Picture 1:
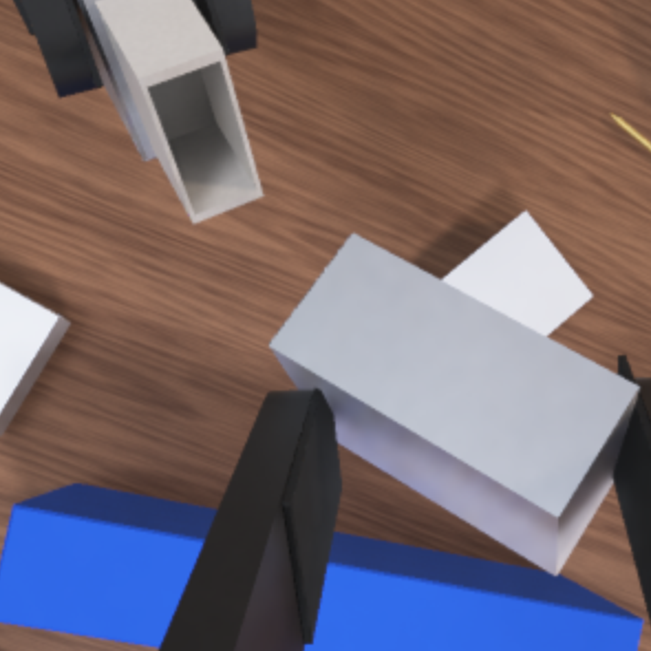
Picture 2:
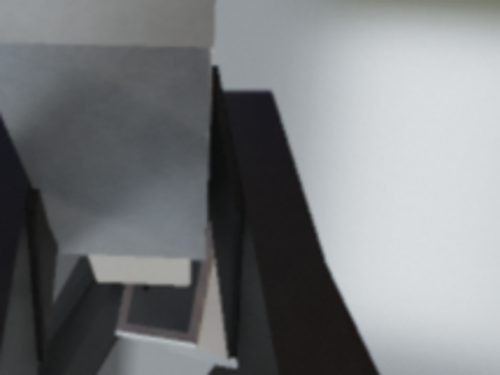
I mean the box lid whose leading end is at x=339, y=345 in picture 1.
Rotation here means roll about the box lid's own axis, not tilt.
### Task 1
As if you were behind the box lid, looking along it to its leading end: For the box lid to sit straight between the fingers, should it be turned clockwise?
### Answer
Yes
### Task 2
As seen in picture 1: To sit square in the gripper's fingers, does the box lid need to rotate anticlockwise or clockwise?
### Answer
Clockwise
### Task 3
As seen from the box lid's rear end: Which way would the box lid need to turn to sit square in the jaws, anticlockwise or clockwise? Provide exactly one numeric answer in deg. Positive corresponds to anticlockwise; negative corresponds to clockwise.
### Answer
-6.3
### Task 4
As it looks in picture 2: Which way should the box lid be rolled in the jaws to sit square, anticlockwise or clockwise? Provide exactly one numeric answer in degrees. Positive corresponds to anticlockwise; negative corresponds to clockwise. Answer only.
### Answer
6.3
